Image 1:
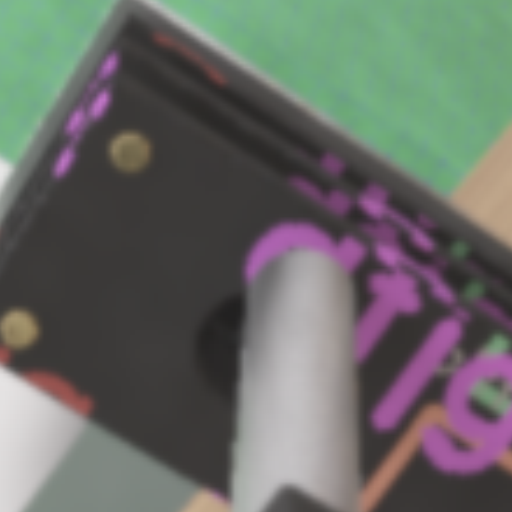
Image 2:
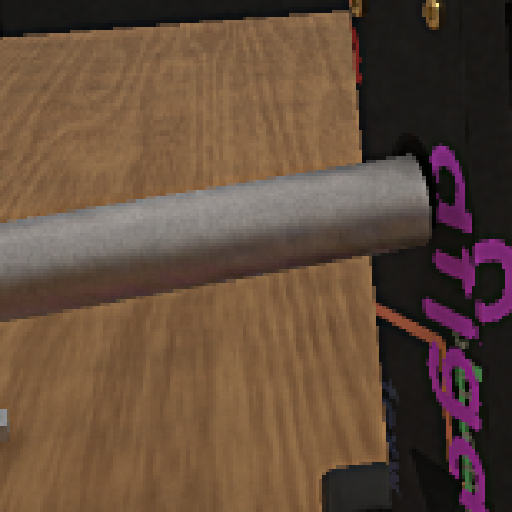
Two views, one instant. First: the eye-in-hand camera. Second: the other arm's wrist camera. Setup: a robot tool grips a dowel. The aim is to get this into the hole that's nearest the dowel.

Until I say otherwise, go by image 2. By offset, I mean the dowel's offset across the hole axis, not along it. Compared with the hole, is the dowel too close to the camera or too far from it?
Too close

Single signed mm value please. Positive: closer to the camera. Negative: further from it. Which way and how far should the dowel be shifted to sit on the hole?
-8.6

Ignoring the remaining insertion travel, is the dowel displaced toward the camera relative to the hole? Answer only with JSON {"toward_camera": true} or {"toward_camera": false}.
{"toward_camera": true}

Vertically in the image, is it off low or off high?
Low

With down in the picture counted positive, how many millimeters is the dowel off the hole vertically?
1.9 mm

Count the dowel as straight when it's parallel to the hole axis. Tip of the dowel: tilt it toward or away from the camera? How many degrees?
Away, 10°
